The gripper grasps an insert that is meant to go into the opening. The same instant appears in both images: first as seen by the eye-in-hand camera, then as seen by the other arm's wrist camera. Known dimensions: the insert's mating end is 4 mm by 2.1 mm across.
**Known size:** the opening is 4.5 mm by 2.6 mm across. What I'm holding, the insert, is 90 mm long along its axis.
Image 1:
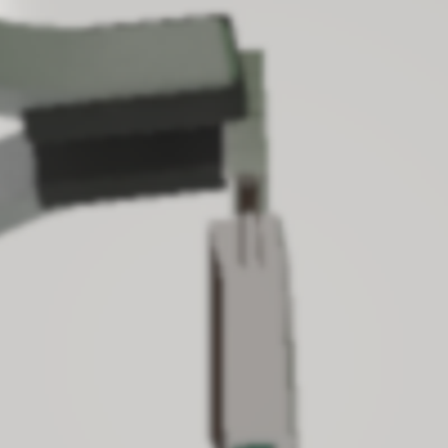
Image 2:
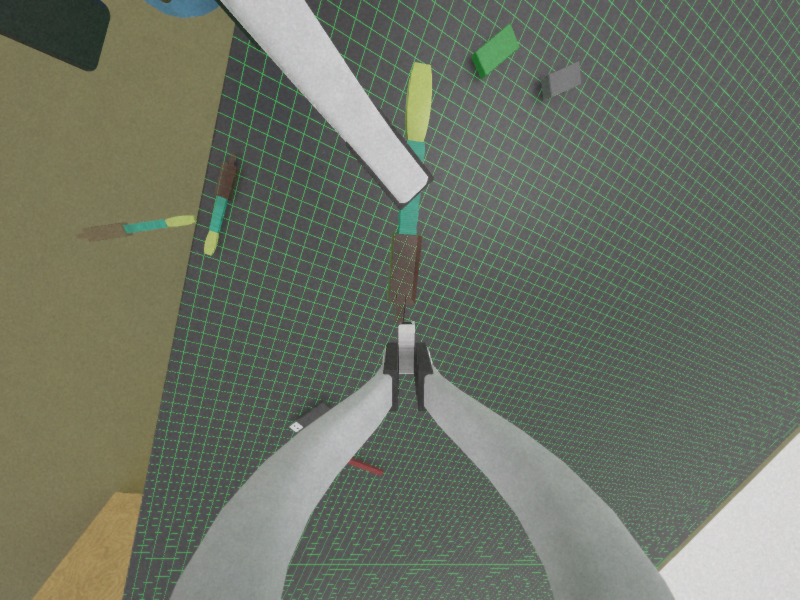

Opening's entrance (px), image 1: [248, 198]
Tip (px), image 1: [248, 180]
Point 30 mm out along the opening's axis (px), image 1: [255, 401]
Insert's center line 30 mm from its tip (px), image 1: [254, 399]
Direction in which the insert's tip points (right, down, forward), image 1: [-0.01, -0.86, 0.51]
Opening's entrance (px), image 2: [406, 322]
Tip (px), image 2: [398, 322]
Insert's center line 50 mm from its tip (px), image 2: [409, 198]
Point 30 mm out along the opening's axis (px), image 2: [407, 252]
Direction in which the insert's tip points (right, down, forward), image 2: [-0.08, 0.95, 0.31]
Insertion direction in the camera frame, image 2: [0.00, 0.95, 0.31]
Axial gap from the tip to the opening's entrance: 0.3 mm
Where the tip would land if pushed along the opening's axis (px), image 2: [398, 322]
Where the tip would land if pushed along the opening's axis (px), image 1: [248, 179]

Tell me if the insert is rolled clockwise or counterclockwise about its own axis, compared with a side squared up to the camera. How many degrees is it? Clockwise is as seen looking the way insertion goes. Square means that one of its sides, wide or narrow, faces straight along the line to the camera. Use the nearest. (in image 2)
Unclear from this view: somewhere between 30° clockwise and 21° counterclockwise. A closer look or another angle would help.

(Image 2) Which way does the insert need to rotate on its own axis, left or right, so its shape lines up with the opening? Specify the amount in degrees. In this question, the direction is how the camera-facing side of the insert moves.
Can't tell exactly from this view: somewhere between 27° left and 6° right. A closer look or another angle would help.

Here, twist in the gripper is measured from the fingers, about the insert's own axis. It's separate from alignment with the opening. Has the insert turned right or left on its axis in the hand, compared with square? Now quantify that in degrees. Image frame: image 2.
Unclear from this view: somewhere between 12° left and 21° right. I'd look again from closer, or from another side.

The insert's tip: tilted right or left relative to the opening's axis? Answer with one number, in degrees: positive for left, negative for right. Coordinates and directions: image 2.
5

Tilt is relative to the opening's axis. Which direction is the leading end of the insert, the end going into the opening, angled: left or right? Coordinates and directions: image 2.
left

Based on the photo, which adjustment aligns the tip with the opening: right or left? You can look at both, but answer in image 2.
Right

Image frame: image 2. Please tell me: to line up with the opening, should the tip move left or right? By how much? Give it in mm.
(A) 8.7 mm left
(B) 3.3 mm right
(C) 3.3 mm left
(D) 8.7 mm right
B
